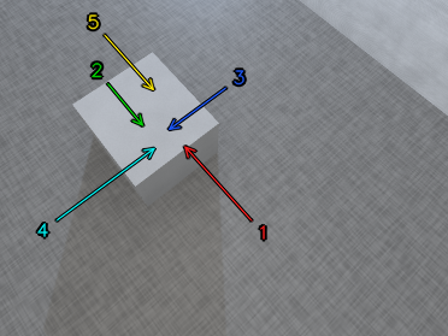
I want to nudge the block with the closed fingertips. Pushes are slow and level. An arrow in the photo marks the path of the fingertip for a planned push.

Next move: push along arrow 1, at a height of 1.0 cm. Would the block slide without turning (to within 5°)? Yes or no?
No
